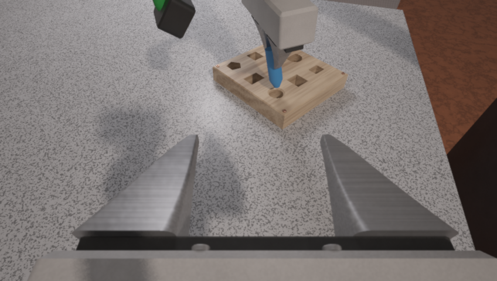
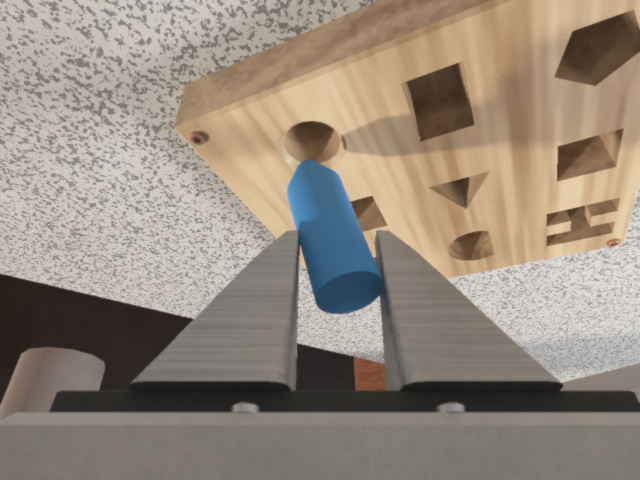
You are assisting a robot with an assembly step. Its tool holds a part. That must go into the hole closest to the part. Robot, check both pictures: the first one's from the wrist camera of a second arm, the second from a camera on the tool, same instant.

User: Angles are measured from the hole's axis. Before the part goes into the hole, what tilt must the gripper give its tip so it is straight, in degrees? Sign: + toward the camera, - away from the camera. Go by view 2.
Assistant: +9°

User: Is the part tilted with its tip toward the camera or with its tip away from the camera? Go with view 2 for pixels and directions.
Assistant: It's tilted 9° with its tip away from the camera.

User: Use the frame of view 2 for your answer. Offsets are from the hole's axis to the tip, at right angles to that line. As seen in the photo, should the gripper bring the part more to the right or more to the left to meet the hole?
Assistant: It should bring it more to the right.

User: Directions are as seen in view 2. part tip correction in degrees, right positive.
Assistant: 13

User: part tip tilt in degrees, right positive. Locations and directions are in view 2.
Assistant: -13

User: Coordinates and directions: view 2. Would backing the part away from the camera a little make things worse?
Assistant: No

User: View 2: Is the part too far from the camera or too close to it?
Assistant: Too close to the camera, by 1 mm.

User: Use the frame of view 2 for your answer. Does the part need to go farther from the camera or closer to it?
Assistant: Farther from the camera, by 1 mm.
